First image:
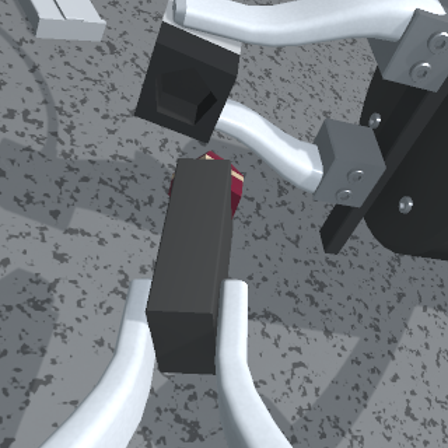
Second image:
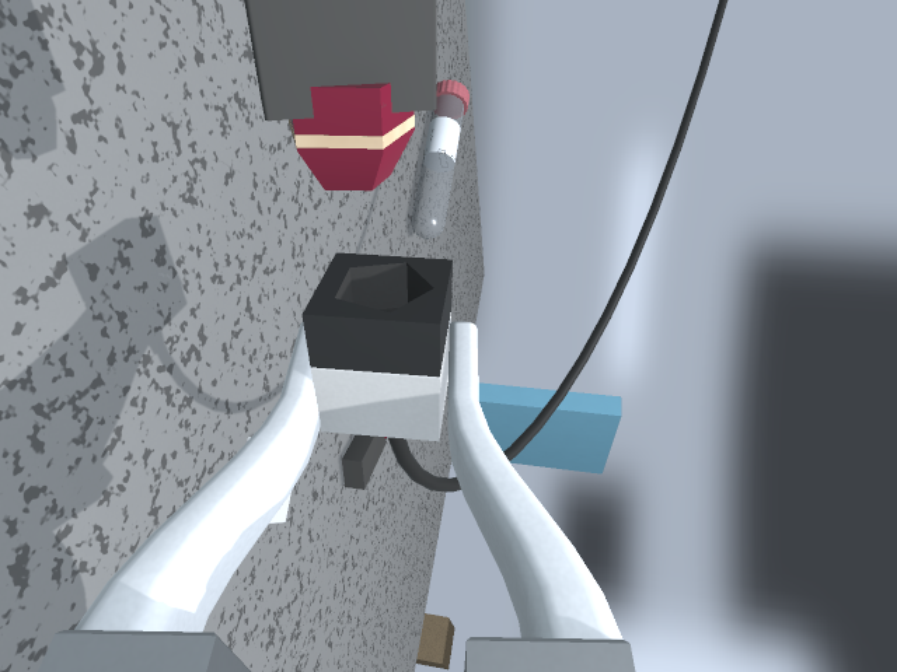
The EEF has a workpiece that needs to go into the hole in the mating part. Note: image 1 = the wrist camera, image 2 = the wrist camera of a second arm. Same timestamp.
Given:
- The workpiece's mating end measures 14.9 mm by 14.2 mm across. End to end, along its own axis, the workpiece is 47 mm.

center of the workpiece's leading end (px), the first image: (211, 168)
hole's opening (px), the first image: (183, 96)
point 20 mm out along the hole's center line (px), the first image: (171, 148)
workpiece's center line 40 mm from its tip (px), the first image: (188, 313)
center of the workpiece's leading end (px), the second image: (353, 178)
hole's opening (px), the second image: (383, 284)
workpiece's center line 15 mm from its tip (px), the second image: (341, 41)
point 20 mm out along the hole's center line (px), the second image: (375, 157)
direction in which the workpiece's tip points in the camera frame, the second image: [-0.02, 0.81, 0.59]
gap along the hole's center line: 20 mm
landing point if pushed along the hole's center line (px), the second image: (364, 317)
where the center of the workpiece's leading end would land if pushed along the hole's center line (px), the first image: (219, 114)
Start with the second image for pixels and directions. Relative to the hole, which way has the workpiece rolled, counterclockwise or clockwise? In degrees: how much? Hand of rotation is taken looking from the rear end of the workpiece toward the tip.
counterclockwise, 23 degrees
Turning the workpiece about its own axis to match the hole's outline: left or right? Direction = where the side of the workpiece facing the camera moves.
left
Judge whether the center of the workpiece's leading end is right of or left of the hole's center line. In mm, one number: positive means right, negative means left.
-3
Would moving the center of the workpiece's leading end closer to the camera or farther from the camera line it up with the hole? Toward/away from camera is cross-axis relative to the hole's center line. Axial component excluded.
farther
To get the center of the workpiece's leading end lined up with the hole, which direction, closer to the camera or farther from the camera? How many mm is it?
farther, 9 mm
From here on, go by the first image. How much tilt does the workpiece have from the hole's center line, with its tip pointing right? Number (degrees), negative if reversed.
0
